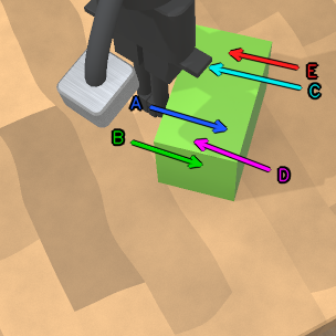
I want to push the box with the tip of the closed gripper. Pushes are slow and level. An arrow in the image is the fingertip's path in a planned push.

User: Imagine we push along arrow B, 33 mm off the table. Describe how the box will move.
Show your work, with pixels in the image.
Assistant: The push goes from (132, 142) to (199, 164).
In the image, it goes mostly right.
The center of mass is at (214, 112).
The push's line passes below the center of mass.
Pushing right, below the center of mass, turns it counterclockwise.
Answer: It slides, and turns counterclockwise by about 30° (seen from above).
